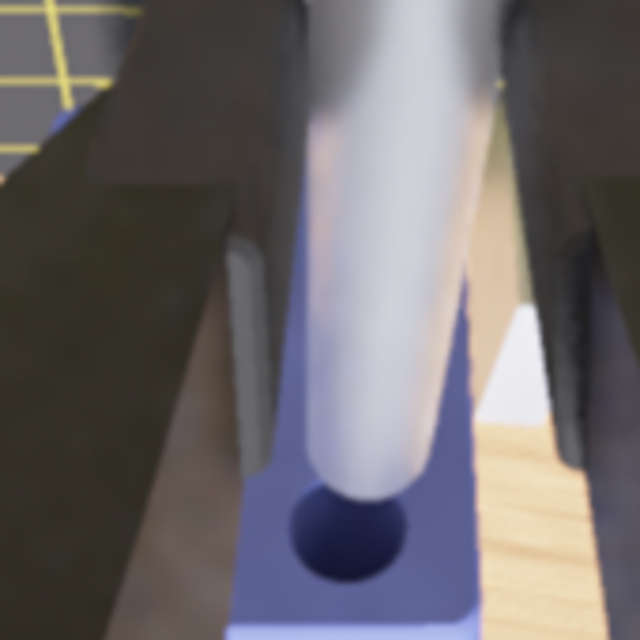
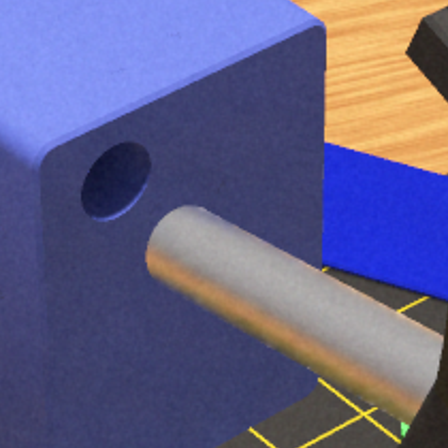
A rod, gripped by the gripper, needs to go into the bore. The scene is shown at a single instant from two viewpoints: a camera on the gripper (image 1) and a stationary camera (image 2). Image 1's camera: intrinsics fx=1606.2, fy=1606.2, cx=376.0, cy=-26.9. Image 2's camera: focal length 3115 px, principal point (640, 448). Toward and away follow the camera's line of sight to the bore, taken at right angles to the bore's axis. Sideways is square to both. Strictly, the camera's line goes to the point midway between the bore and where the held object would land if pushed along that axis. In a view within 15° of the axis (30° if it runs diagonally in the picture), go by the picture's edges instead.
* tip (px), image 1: (368, 437)
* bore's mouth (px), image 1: (348, 526)
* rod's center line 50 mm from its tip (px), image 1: (392, 192)
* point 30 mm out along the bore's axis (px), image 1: (337, 360)
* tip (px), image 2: (182, 247)
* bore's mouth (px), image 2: (116, 181)
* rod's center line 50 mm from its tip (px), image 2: (419, 377)
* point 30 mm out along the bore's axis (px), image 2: (261, 285)
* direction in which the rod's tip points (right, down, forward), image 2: [-0.68, -0.36, 0.64]
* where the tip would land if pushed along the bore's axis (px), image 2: (102, 188)
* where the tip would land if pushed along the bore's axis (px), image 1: (372, 525)
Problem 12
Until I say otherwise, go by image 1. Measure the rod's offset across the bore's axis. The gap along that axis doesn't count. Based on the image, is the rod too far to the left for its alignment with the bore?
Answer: No
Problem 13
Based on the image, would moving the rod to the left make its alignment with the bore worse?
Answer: No
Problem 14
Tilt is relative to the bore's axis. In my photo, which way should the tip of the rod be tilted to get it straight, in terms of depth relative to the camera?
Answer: Toward the camera
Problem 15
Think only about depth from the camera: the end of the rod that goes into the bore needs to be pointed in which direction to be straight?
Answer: Toward the camera
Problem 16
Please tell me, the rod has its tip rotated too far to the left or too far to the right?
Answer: Too far to the left.
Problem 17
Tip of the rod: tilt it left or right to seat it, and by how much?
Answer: Right by 3°
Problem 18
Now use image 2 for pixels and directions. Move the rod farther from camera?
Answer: Yes
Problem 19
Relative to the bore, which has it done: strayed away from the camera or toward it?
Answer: toward
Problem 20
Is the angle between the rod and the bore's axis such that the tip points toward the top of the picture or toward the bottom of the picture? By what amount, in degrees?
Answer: down, 5°
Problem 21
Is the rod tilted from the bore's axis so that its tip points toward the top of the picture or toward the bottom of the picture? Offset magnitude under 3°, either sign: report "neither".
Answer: down
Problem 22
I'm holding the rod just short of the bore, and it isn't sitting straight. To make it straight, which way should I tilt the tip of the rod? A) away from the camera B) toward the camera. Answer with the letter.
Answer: B
